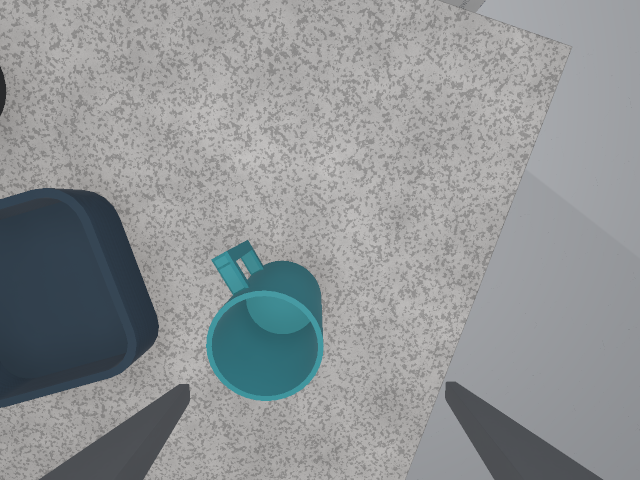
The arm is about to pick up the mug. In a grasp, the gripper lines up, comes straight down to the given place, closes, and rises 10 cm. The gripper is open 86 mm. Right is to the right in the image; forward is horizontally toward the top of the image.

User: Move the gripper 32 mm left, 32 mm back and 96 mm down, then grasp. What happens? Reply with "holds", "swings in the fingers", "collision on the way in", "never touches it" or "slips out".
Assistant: holds
